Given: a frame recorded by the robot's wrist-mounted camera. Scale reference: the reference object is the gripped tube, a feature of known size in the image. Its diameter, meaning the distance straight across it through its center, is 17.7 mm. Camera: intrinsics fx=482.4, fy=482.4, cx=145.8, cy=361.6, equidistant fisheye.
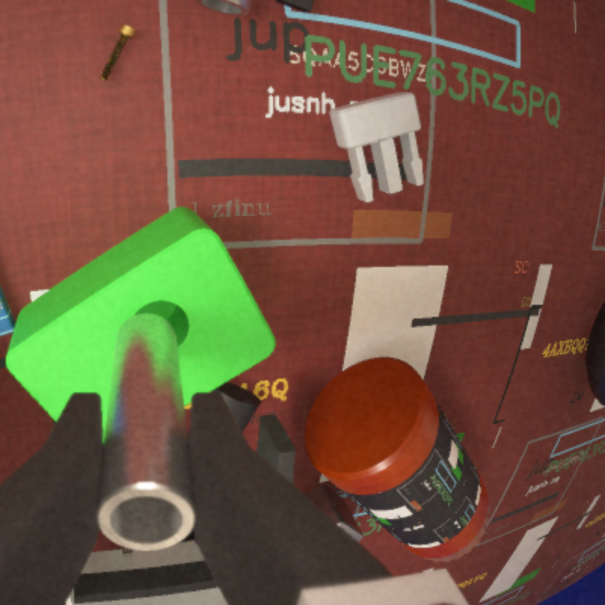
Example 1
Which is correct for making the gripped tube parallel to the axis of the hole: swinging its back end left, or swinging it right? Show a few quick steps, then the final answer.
Tip at (146, 341)
50 mm back along its center line: (146, 451)
If it were straight, that would be at (174, 450)
The difference has a component of 27.1 px left
At about 4.87 px/mm, that's 27.1 / 4.87 = 5.6 mm
Its back end leans asin(5.6 / 50) = 6° that way, so its tip points right
Answer: Right
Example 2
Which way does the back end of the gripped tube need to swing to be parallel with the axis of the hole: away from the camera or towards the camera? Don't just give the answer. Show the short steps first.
If it were straight, the gripped tube would be seen about 28° from end-on
It's seen about 27° from end-on
Its back end leans 28 - 27 = 1° towards the camera, so its tip points away from the camera
Answer: Away
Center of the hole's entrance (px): (159, 328)
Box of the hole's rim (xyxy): [130, 300, 188, 354]
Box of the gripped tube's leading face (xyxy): [116, 313, 176, 367]
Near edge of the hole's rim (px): (152, 301)
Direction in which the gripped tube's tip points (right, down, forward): [0.00, -0.49, 0.87]
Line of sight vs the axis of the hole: 27°
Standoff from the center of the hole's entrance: 7.0 mm
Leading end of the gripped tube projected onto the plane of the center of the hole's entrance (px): (143, 330)
